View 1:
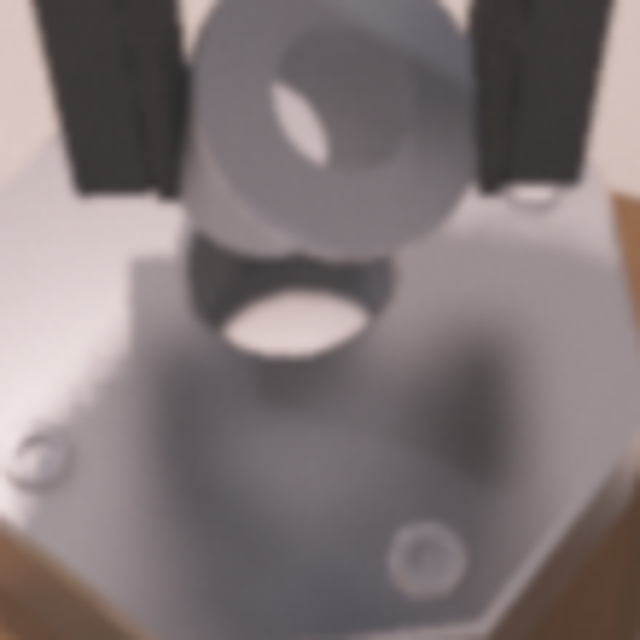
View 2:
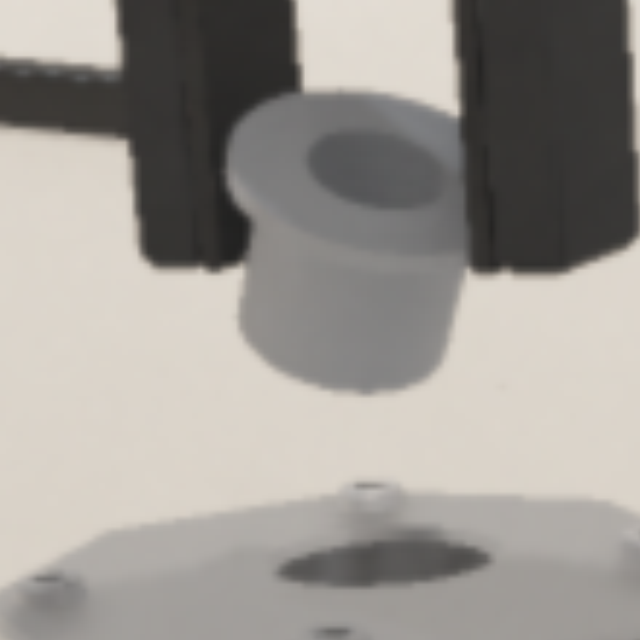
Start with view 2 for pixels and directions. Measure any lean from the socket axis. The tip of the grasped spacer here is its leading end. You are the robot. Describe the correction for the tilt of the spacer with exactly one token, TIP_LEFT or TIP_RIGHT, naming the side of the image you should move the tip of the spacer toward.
TIP_RIGHT
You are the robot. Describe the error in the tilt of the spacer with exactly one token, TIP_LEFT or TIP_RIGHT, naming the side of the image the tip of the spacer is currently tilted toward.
TIP_LEFT
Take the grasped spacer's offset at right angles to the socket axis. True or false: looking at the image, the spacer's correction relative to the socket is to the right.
True
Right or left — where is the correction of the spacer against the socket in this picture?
Right
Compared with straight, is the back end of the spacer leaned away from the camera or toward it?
Toward the camera
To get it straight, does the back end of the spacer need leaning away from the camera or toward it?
Away from the camera
